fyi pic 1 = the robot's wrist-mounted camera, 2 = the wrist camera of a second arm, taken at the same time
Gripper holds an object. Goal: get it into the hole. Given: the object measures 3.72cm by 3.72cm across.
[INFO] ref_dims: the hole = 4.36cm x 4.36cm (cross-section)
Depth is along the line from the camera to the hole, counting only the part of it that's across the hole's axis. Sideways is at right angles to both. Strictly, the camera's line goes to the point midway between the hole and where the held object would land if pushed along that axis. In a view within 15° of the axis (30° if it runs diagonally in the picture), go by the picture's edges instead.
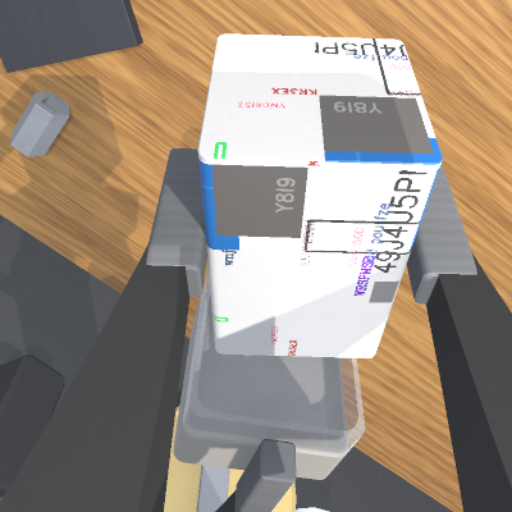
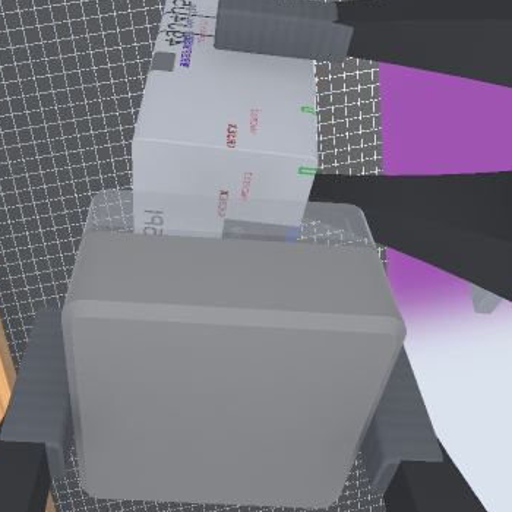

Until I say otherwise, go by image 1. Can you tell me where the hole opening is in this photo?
(279, 344)
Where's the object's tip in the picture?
(294, 287)
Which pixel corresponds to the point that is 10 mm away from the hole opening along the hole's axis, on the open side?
(289, 324)
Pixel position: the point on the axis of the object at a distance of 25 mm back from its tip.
(300, 223)
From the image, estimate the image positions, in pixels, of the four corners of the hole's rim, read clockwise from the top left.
(212, 270), (344, 295), (360, 433), (194, 409)
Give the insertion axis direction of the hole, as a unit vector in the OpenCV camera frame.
[-0.26, 0.75, 0.61]
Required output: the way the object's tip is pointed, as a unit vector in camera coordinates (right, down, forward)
[-0.03, 0.73, 0.68]
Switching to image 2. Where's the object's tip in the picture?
(216, 215)
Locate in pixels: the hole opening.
(217, 303)
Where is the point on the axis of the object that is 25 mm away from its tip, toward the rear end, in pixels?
(223, 142)
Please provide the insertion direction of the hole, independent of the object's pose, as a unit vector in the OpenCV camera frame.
[-0.01, 0.67, -0.74]
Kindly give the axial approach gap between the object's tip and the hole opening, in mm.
26
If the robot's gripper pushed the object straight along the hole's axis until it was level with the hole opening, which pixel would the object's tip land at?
(218, 289)
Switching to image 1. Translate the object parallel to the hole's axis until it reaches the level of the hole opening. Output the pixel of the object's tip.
(268, 342)
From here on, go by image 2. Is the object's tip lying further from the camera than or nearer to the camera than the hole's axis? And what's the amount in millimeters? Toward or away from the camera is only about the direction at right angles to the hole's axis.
4 mm nearer
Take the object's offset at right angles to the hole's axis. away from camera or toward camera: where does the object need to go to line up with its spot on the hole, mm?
away from camera, 4 mm
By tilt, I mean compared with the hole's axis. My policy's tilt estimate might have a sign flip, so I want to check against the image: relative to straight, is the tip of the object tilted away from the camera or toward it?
The tip is tilted away from the camera.
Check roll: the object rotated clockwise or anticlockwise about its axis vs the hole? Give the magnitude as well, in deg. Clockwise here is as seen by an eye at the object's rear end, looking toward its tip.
1 degree anticlockwise
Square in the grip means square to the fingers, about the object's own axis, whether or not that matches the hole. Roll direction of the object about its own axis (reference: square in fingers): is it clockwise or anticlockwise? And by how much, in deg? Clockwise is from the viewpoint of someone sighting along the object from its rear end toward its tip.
0 degrees
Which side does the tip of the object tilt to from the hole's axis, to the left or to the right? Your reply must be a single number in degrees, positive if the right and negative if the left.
-5
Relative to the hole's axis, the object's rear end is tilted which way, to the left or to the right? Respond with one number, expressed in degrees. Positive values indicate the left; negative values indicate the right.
-5
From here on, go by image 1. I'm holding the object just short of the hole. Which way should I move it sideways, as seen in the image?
Right.
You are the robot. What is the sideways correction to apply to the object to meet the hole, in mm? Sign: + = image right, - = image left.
+3 mm
